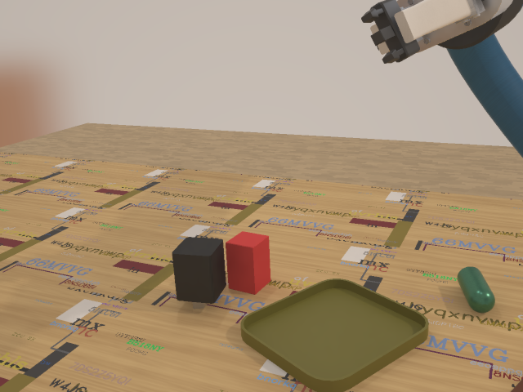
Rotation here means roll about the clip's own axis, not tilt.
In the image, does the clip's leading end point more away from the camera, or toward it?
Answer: toward
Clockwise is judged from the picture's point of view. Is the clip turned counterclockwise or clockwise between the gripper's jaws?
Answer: counterclockwise
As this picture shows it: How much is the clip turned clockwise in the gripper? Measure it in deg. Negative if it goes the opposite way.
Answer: -5
